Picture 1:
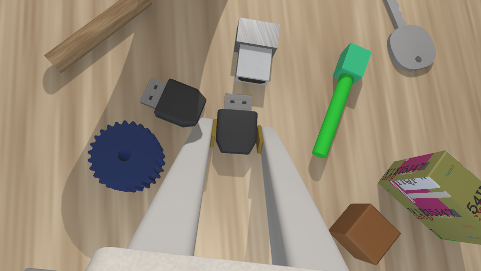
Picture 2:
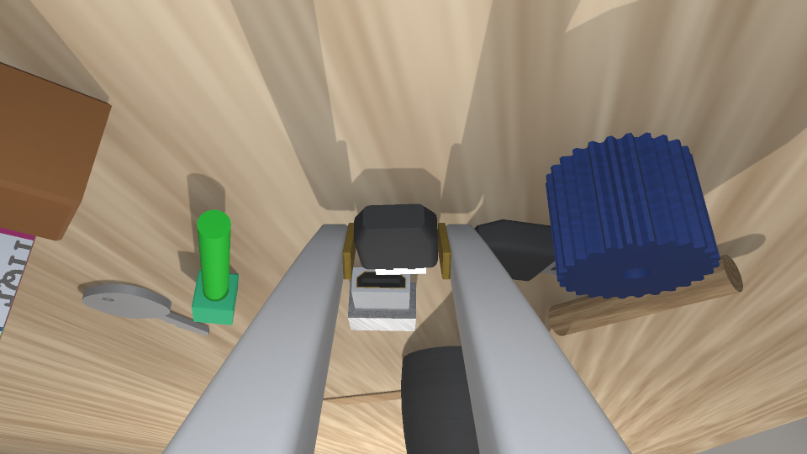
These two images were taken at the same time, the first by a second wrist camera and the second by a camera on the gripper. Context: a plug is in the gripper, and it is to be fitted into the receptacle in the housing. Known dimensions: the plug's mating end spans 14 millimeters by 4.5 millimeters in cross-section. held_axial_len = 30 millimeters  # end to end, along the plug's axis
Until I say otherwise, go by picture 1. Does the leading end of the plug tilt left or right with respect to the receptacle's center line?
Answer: left

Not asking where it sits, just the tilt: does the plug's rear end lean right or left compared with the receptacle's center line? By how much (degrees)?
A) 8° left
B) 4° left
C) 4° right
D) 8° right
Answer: C

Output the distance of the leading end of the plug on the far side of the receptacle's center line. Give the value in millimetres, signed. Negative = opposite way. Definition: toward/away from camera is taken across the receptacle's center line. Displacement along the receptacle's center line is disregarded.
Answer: -0.4

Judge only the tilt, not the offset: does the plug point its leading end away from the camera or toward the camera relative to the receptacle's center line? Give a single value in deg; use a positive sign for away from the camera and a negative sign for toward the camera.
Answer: -1

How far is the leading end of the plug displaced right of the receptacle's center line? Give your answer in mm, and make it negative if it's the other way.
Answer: -6.0

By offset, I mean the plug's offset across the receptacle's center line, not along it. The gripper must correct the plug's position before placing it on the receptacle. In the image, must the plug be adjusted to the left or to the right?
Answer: To the right

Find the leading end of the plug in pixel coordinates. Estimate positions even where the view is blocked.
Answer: [238, 95]

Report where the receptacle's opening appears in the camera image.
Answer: [251, 80]

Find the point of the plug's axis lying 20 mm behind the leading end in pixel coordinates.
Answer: [236, 132]

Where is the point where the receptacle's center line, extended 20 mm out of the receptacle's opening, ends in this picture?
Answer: [247, 116]

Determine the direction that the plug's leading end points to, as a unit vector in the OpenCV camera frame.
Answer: [0.05, -0.98, 0.21]

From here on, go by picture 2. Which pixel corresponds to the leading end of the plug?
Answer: [401, 267]

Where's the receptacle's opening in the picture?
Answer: [381, 279]

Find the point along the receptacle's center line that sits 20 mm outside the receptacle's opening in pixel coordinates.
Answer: [379, 251]

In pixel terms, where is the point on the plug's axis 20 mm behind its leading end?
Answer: [396, 235]

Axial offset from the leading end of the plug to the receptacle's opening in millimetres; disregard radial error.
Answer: 9.3 mm

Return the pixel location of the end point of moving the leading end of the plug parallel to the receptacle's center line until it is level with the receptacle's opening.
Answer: [401, 279]

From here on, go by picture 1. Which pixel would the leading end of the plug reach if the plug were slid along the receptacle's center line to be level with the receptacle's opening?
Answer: [240, 79]

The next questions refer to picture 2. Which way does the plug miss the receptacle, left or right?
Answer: right

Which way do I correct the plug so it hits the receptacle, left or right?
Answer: left
